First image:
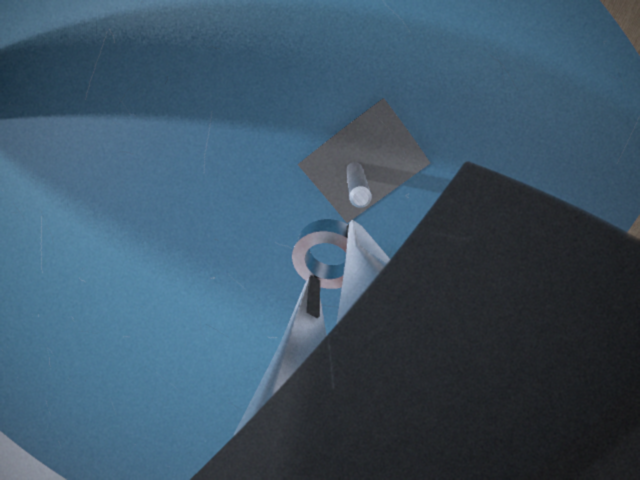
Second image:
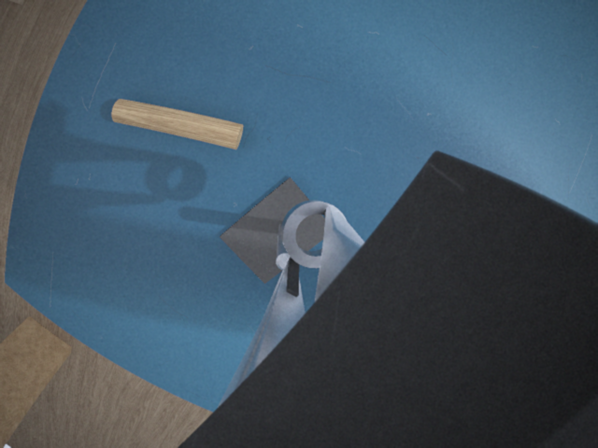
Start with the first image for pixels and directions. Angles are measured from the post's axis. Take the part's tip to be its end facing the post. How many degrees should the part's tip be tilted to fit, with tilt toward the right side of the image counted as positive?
-8°
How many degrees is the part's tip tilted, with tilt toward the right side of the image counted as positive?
8°
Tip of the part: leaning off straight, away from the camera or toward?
Toward
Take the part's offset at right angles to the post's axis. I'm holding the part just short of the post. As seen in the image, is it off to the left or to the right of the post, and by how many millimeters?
To the left, 15.6 mm
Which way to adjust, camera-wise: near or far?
Near.
